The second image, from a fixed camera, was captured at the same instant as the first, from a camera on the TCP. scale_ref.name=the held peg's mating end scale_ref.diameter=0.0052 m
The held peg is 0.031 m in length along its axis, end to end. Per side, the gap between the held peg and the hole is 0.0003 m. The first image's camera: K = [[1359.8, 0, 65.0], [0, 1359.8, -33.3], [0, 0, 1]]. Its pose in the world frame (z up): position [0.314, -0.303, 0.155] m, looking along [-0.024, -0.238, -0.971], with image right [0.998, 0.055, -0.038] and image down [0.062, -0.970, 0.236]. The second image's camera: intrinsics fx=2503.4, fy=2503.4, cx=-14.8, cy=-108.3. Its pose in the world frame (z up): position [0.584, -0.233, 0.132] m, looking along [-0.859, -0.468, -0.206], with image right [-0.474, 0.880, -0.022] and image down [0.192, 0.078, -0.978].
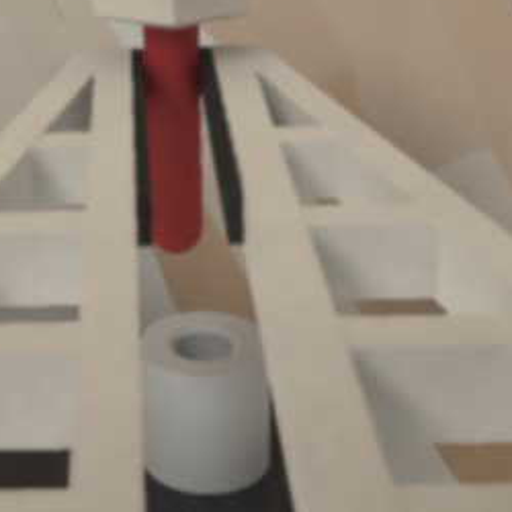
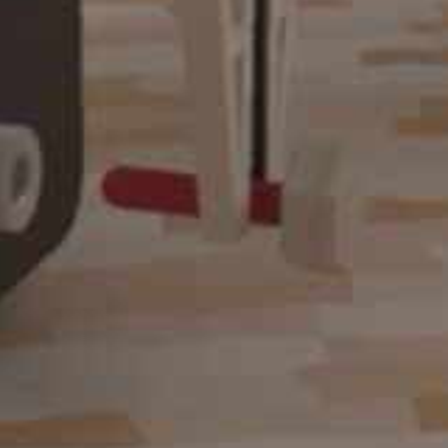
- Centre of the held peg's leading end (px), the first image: [176, 250]
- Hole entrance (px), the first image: [203, 342]
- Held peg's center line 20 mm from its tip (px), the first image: [171, 51]
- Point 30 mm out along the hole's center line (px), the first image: [197, 47]
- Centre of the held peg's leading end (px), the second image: [102, 185]
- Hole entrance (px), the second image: [21, 179]
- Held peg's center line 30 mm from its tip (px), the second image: [343, 211]
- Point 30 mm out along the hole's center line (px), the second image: [258, 206]
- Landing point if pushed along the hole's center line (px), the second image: [29, 176]
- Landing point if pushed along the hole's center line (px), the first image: [178, 341]
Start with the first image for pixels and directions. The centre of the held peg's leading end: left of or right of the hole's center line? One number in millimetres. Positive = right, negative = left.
-2.4
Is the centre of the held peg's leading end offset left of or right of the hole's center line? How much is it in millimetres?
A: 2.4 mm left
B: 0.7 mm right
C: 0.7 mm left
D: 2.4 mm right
A
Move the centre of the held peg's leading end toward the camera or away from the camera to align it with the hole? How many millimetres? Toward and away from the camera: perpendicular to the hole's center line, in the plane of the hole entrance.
Toward, 0.3 mm
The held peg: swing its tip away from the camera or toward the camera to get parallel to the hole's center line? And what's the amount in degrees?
0 degrees
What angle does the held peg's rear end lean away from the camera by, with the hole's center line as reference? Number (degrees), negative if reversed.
0
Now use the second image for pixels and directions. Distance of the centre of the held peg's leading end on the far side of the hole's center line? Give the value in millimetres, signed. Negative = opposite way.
2.4
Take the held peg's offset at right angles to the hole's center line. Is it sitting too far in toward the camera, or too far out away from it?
Too far out away from it
